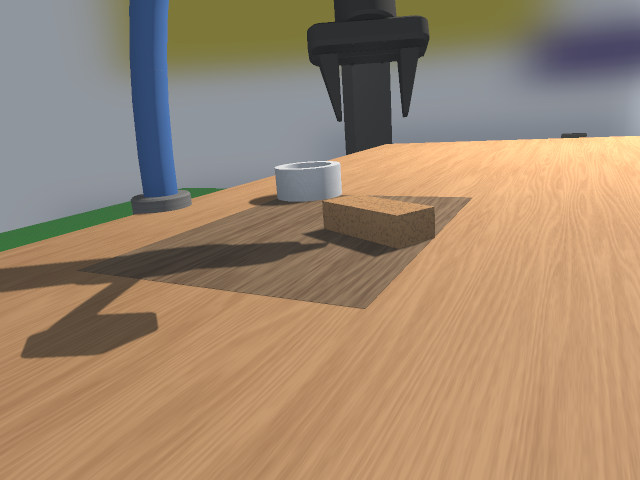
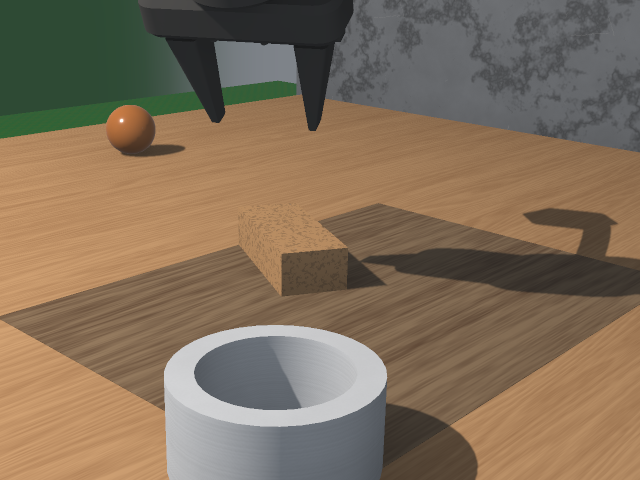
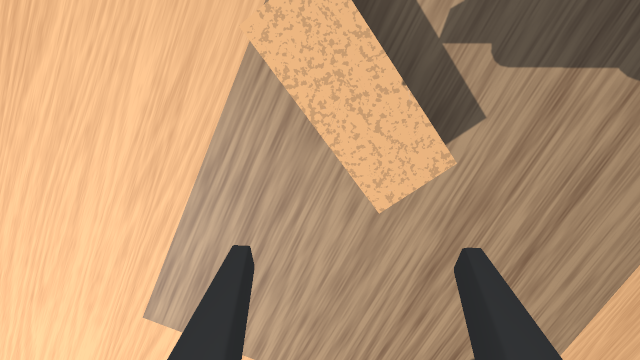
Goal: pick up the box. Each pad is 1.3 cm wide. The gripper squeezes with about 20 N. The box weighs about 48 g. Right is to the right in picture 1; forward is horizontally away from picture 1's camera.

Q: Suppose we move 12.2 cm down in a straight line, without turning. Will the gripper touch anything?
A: Yes.
